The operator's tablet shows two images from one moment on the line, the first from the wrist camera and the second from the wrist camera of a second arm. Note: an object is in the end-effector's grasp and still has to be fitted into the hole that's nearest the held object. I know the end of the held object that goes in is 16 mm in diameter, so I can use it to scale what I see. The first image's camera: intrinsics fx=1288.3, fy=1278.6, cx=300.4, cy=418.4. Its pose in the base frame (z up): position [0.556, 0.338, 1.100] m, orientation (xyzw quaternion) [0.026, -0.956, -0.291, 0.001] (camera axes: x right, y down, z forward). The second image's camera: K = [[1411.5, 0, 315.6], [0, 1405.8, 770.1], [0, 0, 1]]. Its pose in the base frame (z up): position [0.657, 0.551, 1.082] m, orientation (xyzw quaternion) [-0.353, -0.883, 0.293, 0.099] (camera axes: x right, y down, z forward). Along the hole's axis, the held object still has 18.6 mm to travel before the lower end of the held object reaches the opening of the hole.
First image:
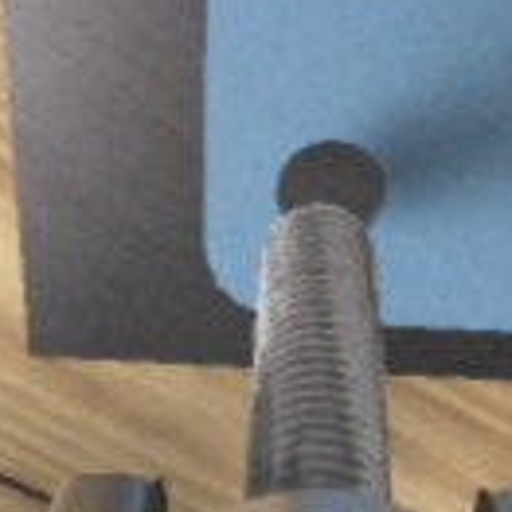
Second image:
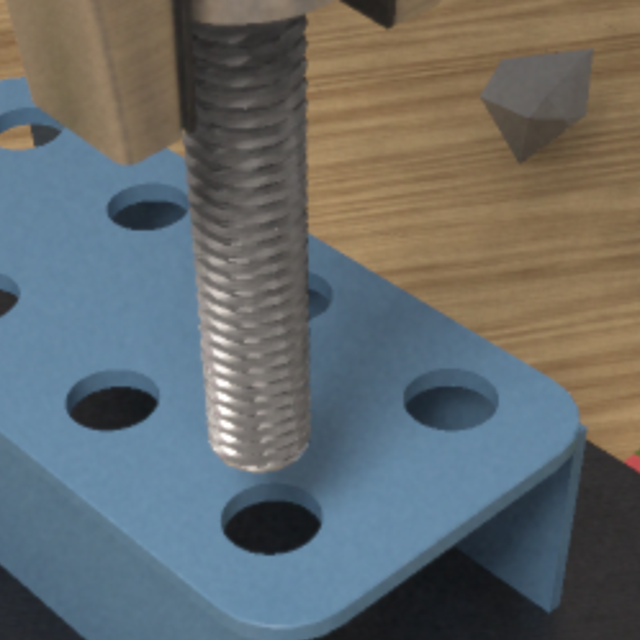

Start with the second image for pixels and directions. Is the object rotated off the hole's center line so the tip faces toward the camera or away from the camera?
away

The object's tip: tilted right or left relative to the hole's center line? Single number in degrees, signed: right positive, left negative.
-1.4

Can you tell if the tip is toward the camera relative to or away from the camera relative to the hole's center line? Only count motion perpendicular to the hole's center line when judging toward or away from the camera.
toward

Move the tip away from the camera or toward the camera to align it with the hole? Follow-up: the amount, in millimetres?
2 mm away
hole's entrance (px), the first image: (331, 192)
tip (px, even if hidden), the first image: (318, 252)
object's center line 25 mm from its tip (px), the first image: (318, 348)
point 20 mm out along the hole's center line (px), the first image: (332, 251)
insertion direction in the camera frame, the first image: [0.01, -0.56, 0.83]
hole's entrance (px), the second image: (271, 518)
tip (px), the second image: (260, 439)
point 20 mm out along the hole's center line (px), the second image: (264, 423)
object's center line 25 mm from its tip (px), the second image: (253, 303)
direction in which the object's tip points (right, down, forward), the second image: [0.00, 0.57, 0.82]
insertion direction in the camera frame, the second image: [0.03, 0.59, 0.81]
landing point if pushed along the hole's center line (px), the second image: (267, 526)
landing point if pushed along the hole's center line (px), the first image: (319, 197)
